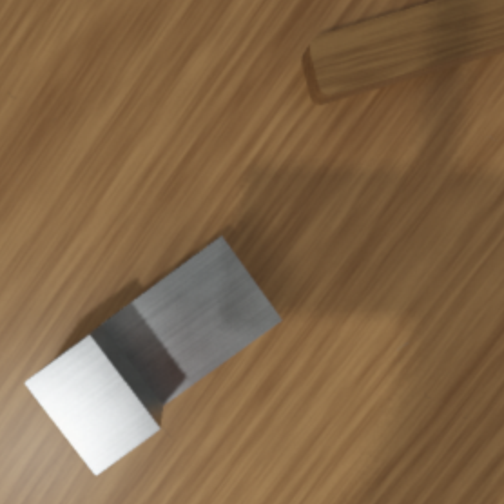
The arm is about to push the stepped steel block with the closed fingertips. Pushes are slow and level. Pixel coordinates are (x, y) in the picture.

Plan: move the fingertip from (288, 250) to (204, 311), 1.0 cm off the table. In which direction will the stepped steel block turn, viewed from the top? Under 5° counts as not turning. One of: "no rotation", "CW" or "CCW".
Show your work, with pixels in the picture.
In the picture, it goes mostly left.
The center of mass is at (136, 363). Projected to the push's height, it's at (138, 359).
The push's line passes through the center of mass.
Pushing left, through the center of mass, slides it with almost no turn.
Answer: no rotation
